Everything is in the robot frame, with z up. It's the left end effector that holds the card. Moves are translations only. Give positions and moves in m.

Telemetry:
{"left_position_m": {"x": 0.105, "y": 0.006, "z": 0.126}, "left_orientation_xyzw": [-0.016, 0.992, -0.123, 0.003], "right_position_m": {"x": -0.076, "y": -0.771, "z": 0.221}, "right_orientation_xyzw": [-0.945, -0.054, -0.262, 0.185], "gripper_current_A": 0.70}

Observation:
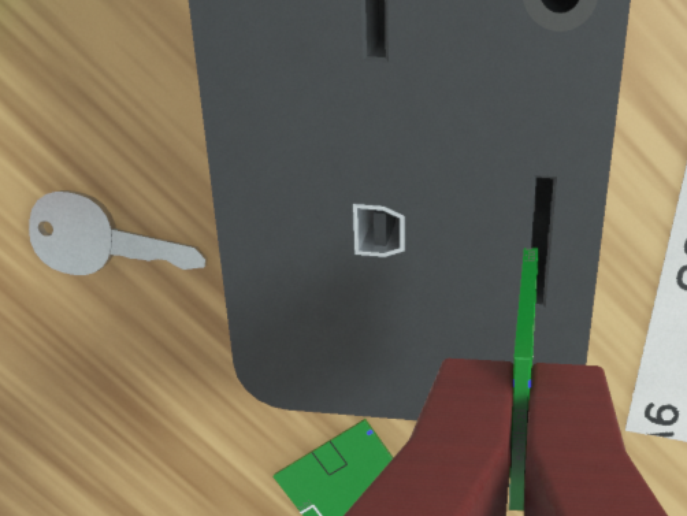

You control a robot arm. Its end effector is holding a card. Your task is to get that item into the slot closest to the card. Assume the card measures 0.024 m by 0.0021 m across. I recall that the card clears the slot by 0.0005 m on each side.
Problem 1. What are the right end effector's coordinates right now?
{"x": -0.076, "y": -0.771, "z": 0.221}
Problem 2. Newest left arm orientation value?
[-0.016, 0.992, -0.123, 0.003]
